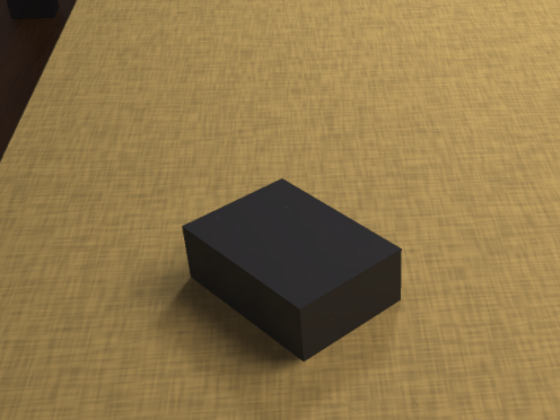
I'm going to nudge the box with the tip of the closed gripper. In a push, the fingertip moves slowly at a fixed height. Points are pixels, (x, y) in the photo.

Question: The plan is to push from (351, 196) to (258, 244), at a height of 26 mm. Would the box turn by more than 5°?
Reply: Yes
